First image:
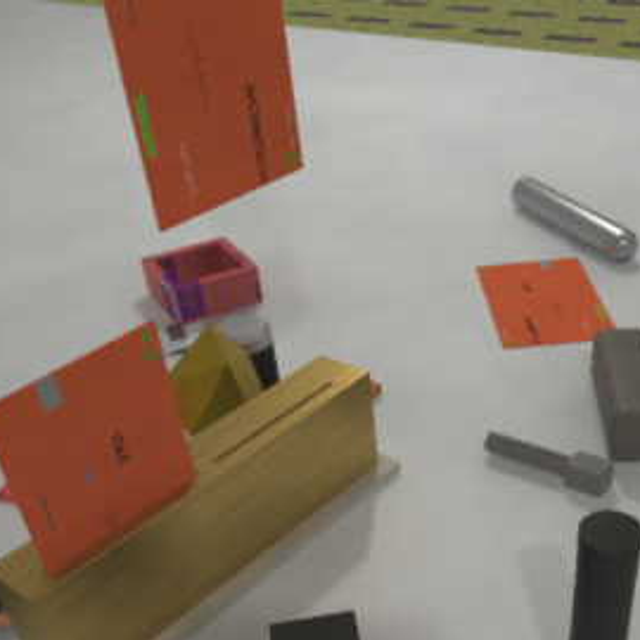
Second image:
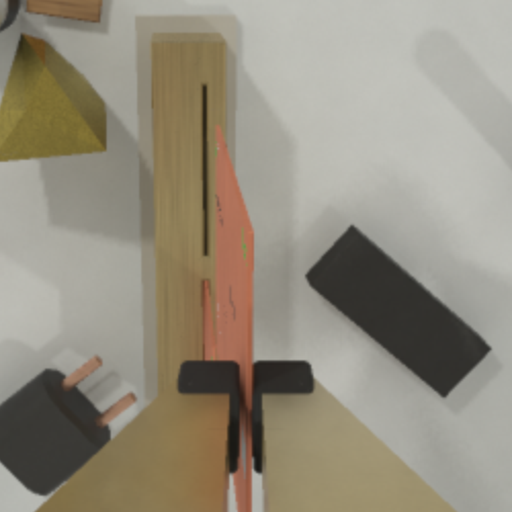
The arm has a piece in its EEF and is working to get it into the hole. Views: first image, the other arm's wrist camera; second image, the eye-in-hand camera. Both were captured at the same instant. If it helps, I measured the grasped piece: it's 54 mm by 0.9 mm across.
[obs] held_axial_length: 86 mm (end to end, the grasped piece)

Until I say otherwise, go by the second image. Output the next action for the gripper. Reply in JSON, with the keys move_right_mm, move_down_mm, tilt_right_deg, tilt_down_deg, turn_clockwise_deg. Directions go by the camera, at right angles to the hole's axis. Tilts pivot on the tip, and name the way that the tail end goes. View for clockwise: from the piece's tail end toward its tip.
{"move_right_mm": 0.0, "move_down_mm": 0.3, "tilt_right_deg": 0, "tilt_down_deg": 0, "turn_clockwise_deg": 0}
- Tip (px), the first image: [235, 198]
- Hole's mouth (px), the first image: [275, 419]
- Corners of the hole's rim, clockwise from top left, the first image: [215, 458], [327, 383], [330, 384], [218, 459]
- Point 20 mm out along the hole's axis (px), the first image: [265, 365]
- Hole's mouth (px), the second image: [205, 172]
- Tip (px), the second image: [217, 239]
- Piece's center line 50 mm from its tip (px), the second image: [232, 319]
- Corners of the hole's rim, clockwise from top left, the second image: [202, 87], [207, 87], [208, 253], [203, 253]
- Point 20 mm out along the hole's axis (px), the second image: [208, 187]
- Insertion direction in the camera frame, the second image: [-0.08, -0.23, 0.97]
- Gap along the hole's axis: 72.2 mm
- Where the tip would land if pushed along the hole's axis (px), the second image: [205, 171]
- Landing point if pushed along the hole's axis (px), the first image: [276, 419]
